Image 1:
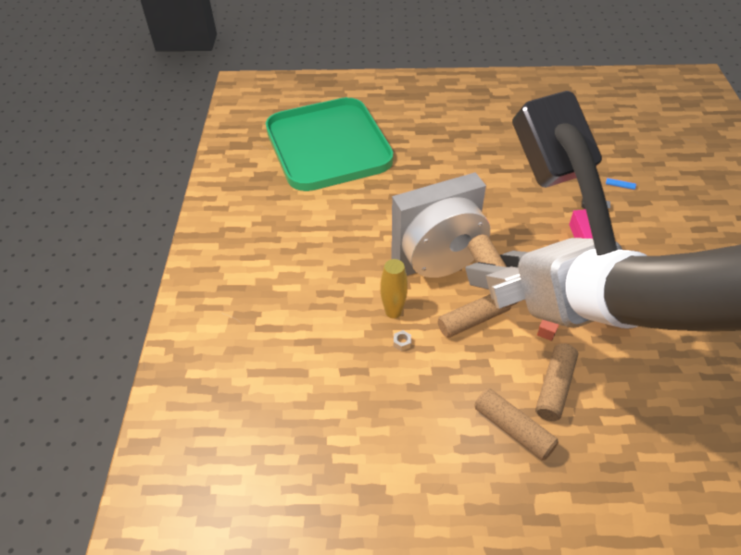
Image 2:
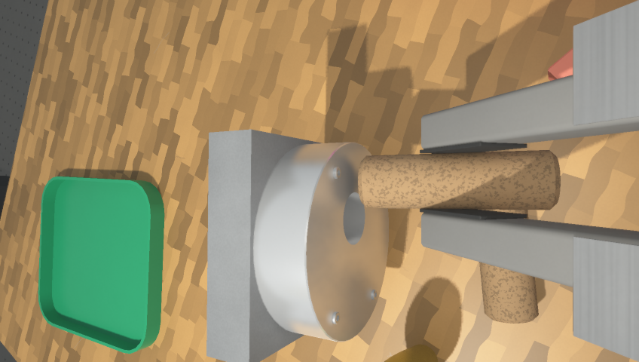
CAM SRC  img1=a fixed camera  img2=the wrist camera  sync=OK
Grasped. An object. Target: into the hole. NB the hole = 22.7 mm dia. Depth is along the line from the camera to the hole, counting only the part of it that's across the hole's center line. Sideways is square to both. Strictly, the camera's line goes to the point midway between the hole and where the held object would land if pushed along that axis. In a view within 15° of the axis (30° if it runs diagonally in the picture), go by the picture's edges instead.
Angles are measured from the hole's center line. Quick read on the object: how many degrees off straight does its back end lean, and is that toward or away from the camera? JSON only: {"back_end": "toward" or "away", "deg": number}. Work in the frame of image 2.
{"back_end": "away", "deg": 11}
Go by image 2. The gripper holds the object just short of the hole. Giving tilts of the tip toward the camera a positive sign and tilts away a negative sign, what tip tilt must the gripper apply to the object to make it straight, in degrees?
-11°
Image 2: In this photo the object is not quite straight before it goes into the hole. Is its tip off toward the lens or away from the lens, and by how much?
Toward the lens, 11°
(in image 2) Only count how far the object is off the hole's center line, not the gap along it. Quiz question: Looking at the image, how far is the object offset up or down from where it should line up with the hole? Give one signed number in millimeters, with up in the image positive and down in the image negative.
+15.7 mm
